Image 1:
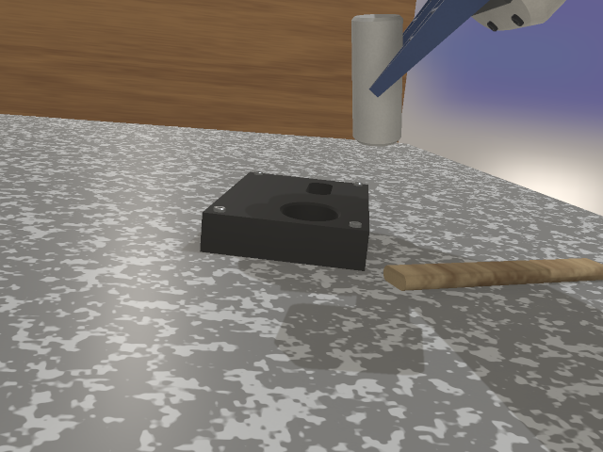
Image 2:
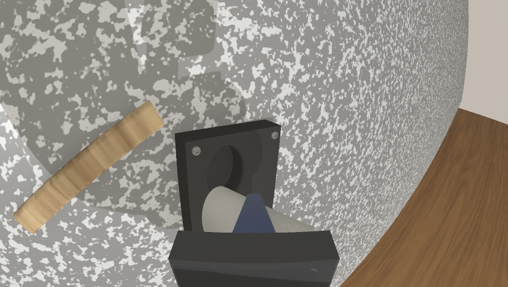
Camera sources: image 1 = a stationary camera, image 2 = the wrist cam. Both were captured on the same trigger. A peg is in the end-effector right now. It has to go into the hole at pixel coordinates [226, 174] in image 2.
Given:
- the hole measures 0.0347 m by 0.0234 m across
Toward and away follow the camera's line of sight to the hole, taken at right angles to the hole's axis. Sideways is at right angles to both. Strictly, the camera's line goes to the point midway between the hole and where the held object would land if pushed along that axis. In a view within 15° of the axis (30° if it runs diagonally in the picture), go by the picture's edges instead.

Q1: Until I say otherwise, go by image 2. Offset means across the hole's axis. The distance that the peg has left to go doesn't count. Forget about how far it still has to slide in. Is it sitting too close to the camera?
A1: Yes
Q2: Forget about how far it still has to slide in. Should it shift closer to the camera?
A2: No
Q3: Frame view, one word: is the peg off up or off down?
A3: down
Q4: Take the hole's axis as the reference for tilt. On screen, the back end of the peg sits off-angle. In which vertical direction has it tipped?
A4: Up
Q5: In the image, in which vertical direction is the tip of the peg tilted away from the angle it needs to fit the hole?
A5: Down
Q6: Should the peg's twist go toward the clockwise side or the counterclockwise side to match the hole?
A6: clockwise
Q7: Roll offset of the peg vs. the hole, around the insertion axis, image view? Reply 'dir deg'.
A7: ccw 4
